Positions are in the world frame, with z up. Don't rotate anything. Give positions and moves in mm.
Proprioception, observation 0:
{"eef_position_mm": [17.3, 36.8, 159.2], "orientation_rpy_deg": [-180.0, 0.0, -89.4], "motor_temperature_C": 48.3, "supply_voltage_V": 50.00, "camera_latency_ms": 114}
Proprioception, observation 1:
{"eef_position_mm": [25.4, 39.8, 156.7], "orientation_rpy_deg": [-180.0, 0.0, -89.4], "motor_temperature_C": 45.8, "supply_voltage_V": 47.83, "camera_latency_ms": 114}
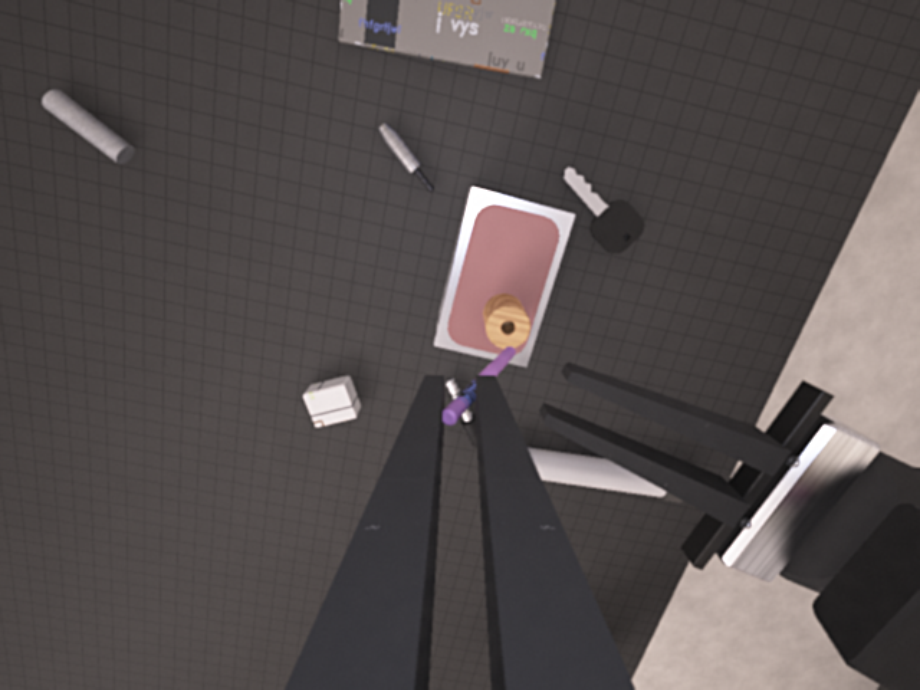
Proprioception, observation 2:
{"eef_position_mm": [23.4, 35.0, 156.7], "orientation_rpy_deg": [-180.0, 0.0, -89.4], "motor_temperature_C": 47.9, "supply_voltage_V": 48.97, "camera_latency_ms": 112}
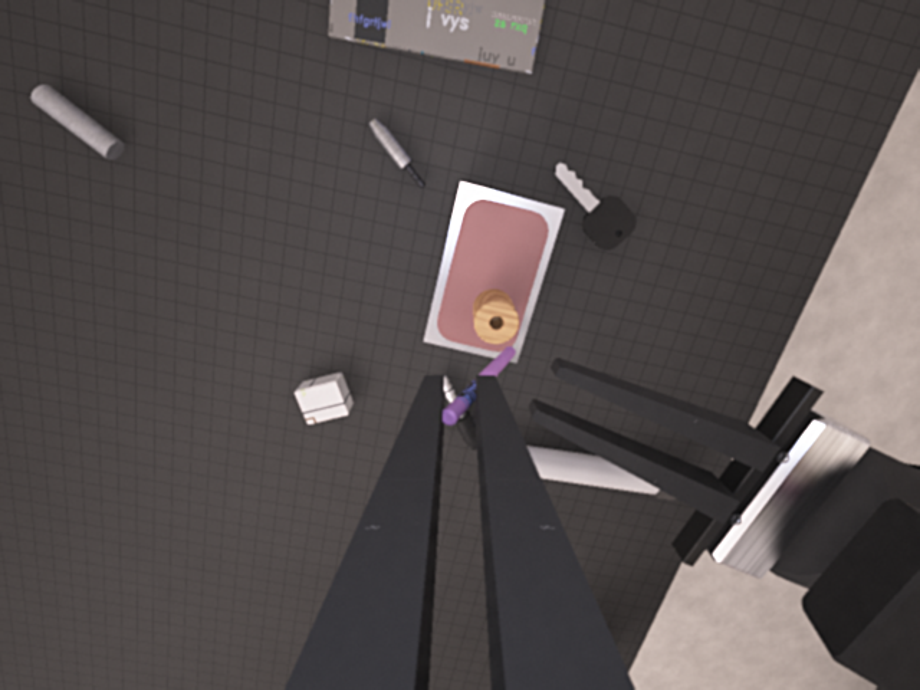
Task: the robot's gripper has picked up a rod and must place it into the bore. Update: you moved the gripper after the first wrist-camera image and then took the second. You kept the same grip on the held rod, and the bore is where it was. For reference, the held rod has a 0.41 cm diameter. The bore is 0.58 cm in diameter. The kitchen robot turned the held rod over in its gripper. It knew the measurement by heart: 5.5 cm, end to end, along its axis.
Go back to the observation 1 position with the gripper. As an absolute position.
[25.4, 39.8, 156.7]
